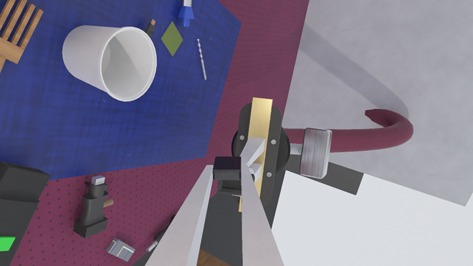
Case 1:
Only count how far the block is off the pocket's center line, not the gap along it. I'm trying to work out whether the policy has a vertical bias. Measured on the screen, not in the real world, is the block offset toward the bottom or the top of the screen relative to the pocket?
Top

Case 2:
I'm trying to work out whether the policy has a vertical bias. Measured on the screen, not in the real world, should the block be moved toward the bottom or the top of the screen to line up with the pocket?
Bottom

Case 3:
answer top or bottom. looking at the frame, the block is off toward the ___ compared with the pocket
top

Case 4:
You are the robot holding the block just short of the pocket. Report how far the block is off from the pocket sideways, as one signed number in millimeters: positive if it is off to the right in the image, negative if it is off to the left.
-4 mm

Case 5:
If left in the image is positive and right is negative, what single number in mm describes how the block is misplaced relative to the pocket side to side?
+4 mm

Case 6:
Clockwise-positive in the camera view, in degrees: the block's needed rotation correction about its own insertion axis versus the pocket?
7.1°

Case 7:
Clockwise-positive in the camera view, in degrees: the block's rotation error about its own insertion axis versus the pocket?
-7.1°

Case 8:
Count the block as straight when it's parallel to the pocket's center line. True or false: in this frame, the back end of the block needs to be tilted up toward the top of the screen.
True
